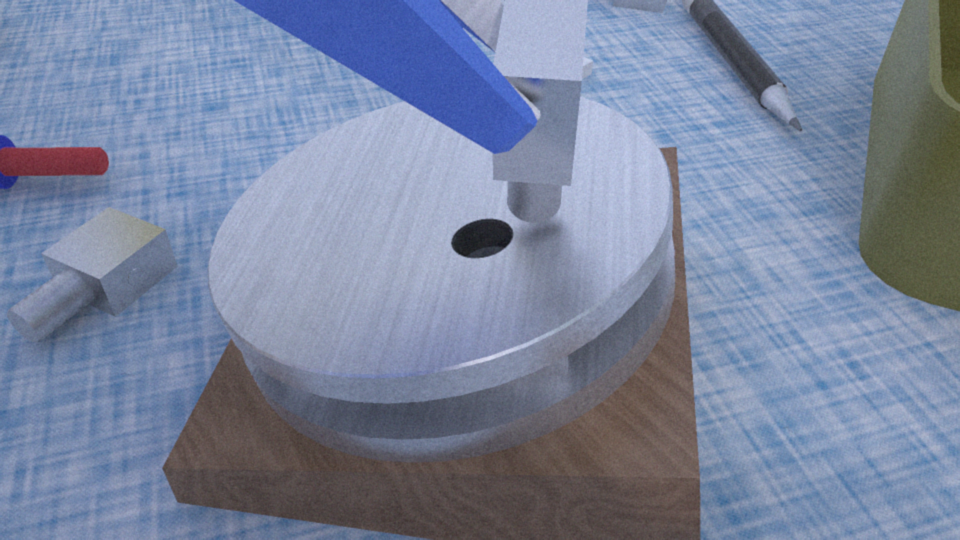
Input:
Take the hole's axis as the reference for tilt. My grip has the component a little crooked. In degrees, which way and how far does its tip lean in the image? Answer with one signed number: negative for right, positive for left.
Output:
8°
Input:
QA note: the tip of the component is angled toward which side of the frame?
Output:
Left
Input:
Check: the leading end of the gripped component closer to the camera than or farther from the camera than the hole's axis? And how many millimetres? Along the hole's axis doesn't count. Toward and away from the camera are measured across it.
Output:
3.0 mm farther
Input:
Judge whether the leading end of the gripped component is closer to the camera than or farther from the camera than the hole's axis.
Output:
farther
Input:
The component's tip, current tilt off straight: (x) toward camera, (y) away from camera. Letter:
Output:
y
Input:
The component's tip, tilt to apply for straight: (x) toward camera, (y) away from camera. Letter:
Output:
x
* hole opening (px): [482, 237]
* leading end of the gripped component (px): [533, 203]
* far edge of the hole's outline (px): [479, 221]
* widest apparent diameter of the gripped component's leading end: 51 px
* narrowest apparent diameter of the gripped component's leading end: 38 px
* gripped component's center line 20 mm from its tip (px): [537, 117]
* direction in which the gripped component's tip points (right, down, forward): [0.02, 0.60, 0.80]
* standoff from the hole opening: 2.9 mm
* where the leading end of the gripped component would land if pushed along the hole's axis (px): [536, 216]
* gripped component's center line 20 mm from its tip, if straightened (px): [516, 101]
